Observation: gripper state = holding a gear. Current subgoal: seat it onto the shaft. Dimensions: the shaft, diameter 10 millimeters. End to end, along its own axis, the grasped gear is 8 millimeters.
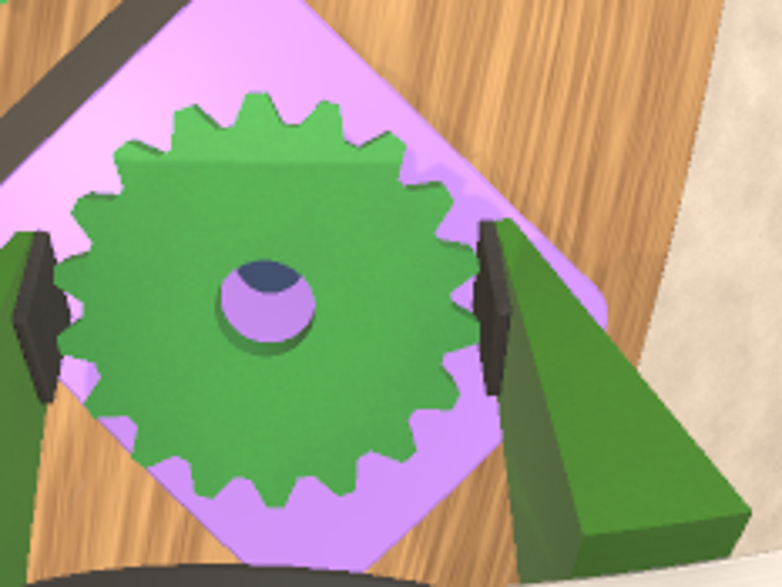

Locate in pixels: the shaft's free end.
(270, 258)

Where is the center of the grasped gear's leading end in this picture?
(268, 297)

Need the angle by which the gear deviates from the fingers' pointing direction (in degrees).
36 degrees

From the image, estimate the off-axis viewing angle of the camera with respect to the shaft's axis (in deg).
4 degrees

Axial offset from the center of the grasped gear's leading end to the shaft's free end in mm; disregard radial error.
Can't tell exactly when looking along the axis: roughly 1 to 17 mm. A look from the side would settle it.

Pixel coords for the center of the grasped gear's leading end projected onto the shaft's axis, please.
(268, 258)

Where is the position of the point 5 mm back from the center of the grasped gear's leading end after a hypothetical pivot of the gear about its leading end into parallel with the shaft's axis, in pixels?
(265, 299)

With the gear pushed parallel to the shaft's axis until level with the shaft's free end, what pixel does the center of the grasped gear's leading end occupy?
(270, 295)

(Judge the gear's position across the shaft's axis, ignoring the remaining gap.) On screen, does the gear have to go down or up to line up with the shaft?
Up

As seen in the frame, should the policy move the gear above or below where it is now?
Above
